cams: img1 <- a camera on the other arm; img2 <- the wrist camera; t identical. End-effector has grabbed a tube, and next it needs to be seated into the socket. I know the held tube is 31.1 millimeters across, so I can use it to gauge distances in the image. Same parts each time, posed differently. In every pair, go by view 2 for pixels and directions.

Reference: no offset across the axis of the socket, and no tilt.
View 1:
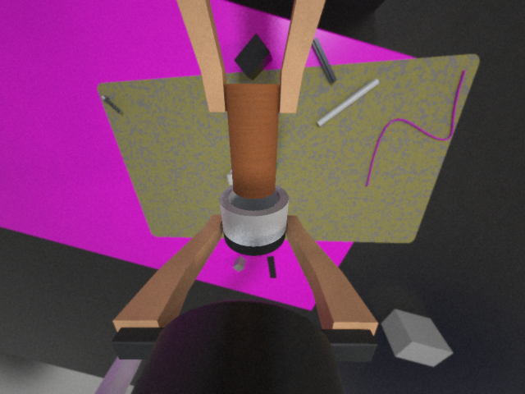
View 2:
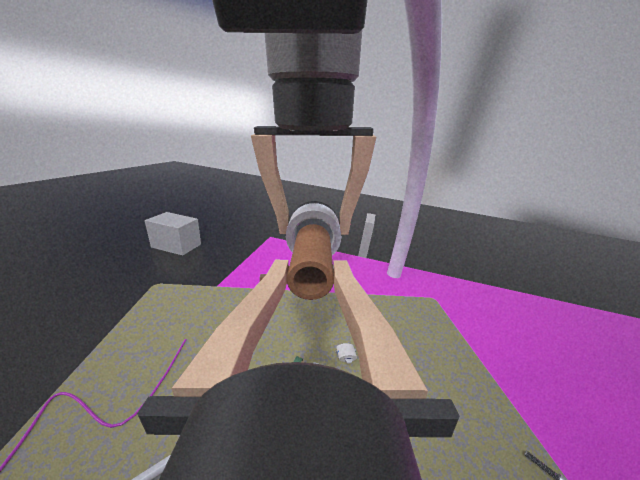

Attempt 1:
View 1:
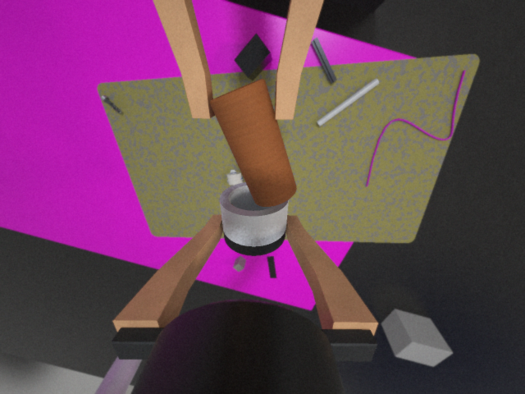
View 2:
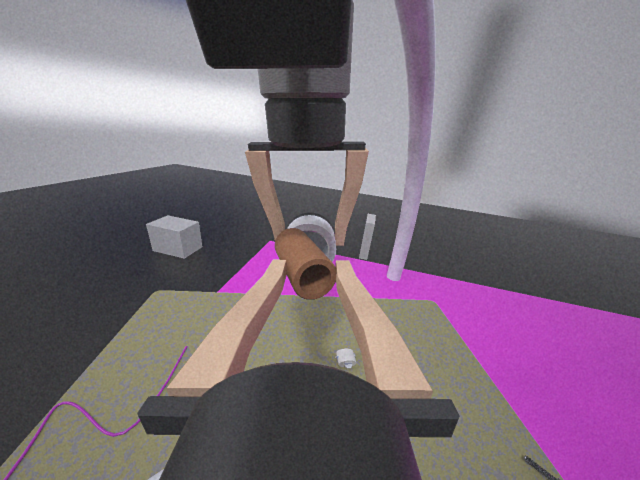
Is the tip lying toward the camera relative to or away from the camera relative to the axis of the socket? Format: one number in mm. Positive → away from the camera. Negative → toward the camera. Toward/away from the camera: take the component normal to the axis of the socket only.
-5.9
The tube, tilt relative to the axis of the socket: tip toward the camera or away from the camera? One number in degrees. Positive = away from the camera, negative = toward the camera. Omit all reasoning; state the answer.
7
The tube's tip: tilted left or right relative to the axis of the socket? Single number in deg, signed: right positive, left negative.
-19

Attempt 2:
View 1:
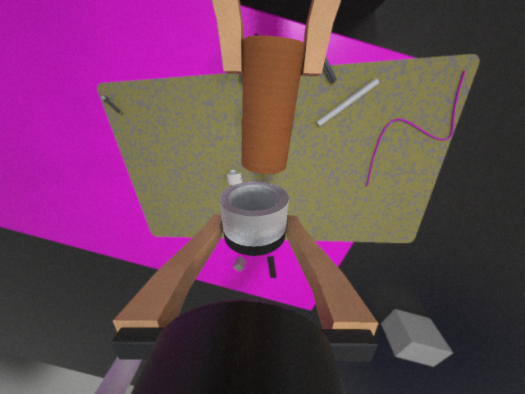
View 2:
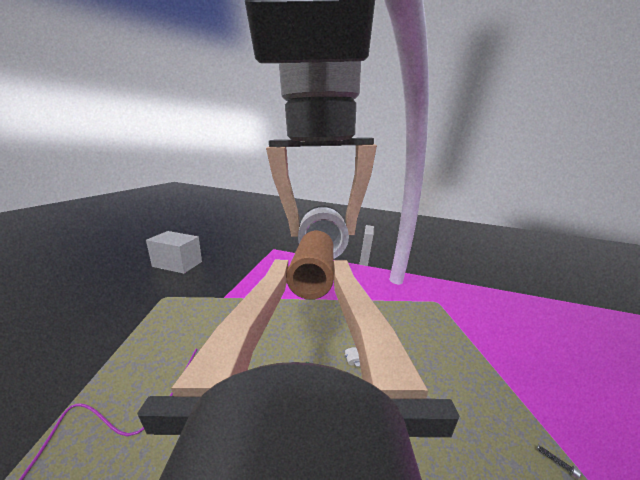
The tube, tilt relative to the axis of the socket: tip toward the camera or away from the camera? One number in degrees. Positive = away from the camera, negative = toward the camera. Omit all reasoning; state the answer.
3
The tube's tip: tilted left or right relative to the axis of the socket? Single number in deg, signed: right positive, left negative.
4
